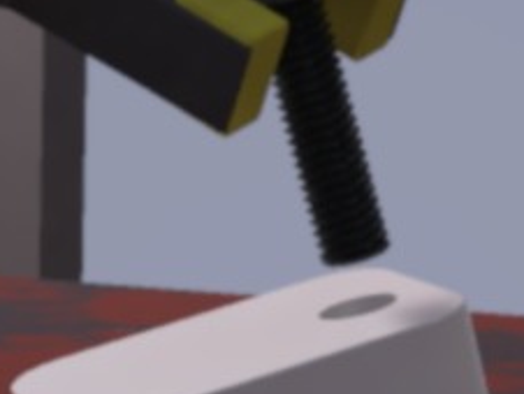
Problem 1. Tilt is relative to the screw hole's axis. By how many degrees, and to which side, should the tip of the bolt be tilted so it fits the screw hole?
2° to the left
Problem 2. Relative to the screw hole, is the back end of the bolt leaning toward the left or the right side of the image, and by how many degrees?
Toward the left side, 2 degrees
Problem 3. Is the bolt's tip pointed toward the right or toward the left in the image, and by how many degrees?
Toward the right, 2°
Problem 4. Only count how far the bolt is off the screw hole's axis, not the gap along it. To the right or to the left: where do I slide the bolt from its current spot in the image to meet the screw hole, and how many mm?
To the left, 1.7 mm
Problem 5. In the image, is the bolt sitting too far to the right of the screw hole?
Yes
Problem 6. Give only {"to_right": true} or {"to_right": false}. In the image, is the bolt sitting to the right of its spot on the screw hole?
{"to_right": true}
